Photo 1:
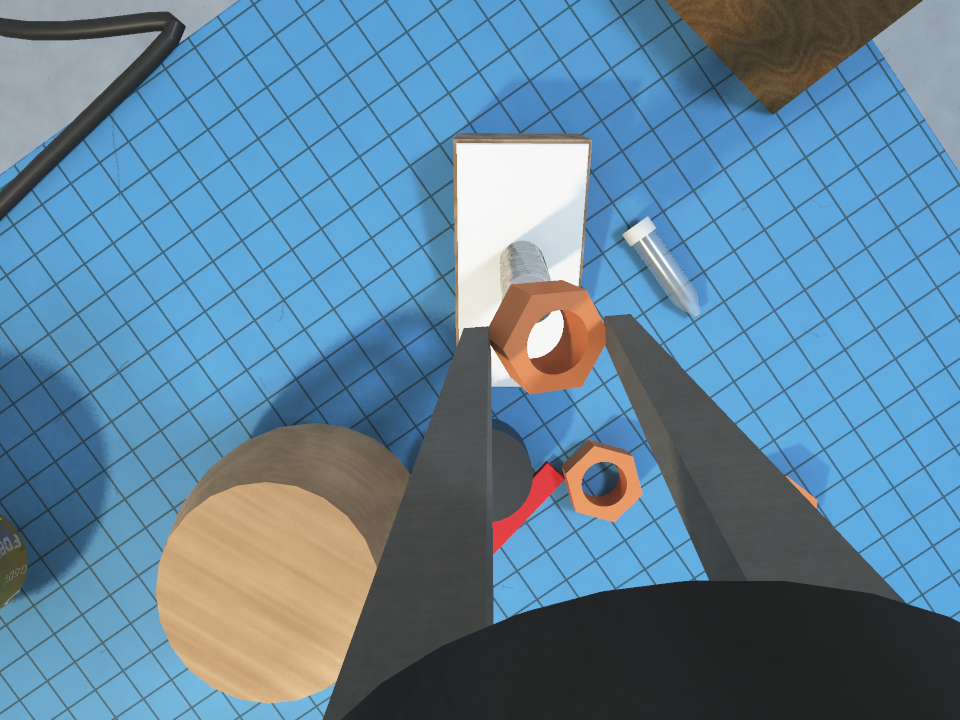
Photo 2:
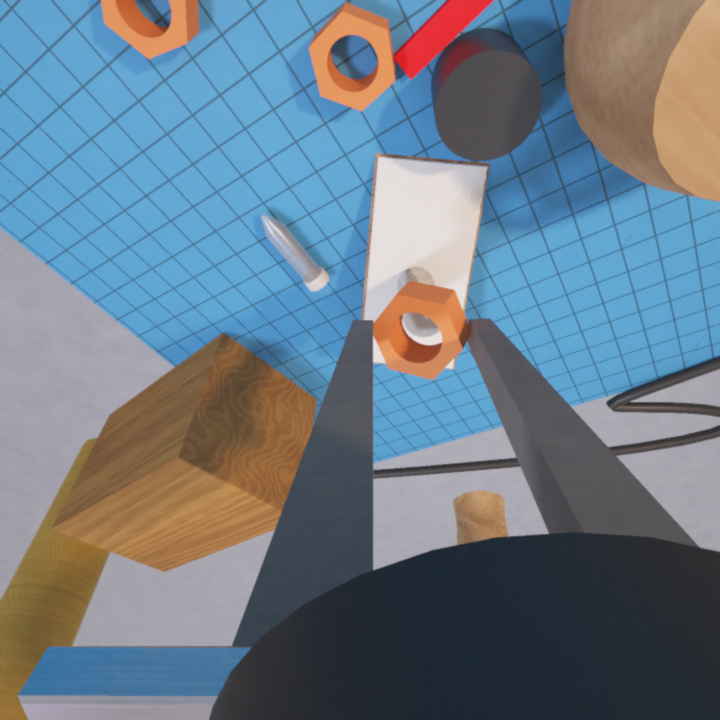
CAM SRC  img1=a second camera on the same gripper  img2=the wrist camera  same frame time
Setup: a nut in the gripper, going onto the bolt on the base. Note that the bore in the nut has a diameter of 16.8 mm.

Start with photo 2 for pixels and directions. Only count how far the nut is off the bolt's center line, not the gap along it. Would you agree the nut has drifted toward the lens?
Yes
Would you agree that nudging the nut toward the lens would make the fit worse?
Yes
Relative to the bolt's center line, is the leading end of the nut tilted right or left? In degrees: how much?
20.6 degrees right
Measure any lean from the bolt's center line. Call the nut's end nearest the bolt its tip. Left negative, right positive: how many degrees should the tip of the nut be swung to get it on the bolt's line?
-20.6°
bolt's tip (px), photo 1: [529, 300]
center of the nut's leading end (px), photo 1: [535, 328]
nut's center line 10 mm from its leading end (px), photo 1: [551, 338]
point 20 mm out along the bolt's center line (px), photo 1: [533, 324]
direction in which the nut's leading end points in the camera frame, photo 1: [-0.33, -0.31, 0.89]
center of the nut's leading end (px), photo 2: [426, 321]
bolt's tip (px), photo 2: [424, 317]
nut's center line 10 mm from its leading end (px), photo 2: [418, 333]
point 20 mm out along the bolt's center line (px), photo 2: [430, 339]
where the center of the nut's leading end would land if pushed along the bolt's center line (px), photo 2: [423, 308]
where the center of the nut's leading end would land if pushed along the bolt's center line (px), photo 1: [532, 312]
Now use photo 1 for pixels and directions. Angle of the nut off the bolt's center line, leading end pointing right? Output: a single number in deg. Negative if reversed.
-20.9
